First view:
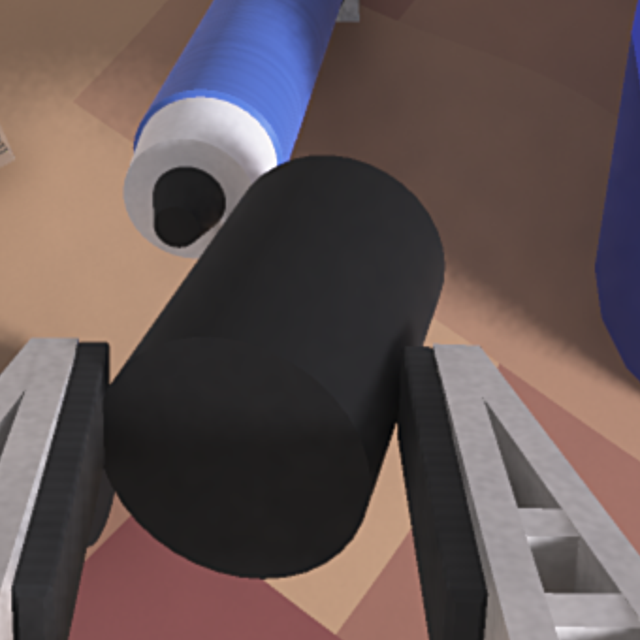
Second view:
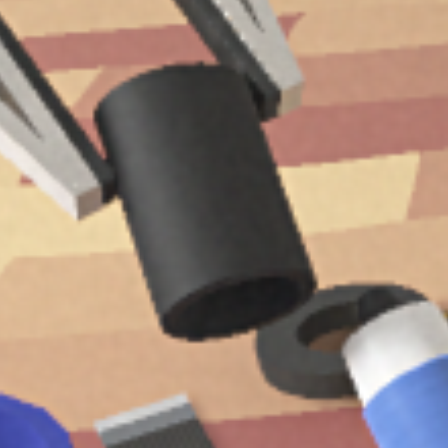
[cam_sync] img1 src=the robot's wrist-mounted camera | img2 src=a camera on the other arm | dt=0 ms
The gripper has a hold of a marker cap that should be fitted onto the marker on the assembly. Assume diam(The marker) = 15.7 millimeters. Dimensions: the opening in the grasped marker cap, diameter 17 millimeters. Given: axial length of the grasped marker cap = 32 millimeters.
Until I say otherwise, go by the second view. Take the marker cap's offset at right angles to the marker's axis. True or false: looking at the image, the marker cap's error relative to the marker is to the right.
False
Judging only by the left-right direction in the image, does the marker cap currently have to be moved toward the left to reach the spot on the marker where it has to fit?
No
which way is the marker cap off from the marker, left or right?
left
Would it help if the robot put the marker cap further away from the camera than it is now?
Yes
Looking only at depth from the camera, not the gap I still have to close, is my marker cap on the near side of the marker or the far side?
It's on the near side.
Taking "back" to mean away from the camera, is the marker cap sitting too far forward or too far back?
too far forward
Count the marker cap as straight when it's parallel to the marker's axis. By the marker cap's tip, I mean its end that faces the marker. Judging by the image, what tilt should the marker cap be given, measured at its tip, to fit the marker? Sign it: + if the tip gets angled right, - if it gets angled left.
7°
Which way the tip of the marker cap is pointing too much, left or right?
It points too much to the left.
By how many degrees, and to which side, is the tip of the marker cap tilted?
7° to the left
